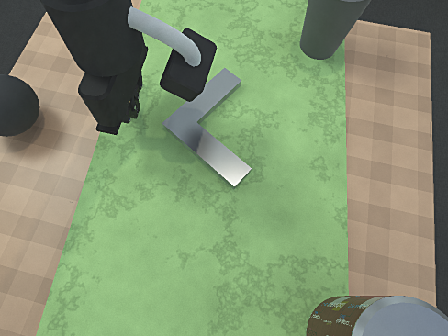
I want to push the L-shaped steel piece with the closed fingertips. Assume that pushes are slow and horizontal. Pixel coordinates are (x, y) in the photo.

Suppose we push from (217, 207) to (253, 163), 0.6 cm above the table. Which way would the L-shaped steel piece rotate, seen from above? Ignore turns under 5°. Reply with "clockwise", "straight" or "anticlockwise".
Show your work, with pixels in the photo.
In the photo, it goes mostly up.
The center of mass is at (207, 125).
The push's line passes right of the center of mass.
Pushing up, right of the center of mass, turns it counterclockwise.
Answer: anticlockwise
